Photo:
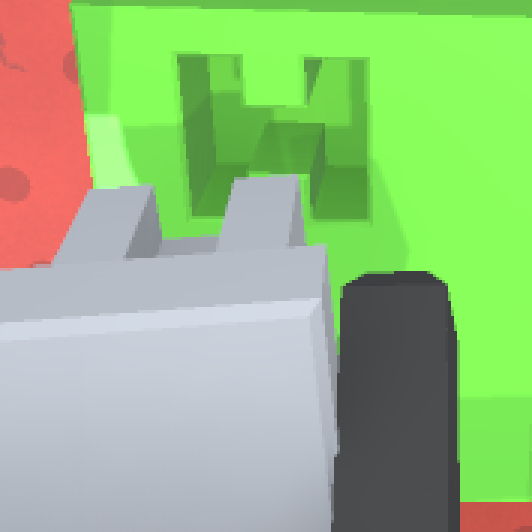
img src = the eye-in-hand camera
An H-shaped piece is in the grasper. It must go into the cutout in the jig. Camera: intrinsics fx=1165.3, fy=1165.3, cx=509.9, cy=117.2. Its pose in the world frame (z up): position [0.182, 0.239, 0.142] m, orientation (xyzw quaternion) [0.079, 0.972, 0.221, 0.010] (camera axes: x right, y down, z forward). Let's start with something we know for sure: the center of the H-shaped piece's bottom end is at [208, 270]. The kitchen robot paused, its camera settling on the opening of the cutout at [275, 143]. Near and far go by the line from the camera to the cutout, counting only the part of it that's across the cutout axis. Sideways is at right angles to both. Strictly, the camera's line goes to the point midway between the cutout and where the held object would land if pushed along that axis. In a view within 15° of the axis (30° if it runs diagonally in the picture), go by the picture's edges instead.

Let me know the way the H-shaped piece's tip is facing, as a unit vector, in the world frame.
[0.09, 0.02, -1.00]

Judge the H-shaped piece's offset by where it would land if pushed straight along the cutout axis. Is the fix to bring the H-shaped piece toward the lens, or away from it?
Toward the lens, 6.2 mm.

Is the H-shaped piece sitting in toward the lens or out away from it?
out

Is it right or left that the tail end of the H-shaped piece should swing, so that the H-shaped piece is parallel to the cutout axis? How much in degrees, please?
4 degrees left

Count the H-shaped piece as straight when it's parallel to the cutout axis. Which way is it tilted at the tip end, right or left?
left

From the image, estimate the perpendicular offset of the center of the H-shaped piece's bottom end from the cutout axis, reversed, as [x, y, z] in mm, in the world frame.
[-4.9, -4.2, 0.0]
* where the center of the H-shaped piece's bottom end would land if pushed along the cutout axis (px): [243, 180]
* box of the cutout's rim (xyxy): [177, 57, 367, 223]

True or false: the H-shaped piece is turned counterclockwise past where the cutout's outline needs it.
True

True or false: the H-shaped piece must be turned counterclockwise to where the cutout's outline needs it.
False

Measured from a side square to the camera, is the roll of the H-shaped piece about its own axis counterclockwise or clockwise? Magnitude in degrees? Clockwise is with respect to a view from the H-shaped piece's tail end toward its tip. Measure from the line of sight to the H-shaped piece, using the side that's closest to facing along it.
20 degrees counterclockwise
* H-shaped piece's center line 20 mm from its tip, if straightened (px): [159, 393]

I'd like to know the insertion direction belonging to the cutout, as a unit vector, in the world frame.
[0.00, 0.00, -1.00]

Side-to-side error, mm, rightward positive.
-1.9 mm

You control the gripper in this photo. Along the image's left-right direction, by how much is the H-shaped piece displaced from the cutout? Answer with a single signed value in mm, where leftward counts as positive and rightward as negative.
+1.9 mm

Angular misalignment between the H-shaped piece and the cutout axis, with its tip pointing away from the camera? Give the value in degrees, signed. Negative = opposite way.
4

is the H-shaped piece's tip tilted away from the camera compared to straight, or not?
yes

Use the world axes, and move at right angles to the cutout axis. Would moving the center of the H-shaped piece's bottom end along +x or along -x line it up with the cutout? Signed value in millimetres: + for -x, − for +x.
4.9
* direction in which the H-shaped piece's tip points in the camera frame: [-0.10, -0.40, 0.91]
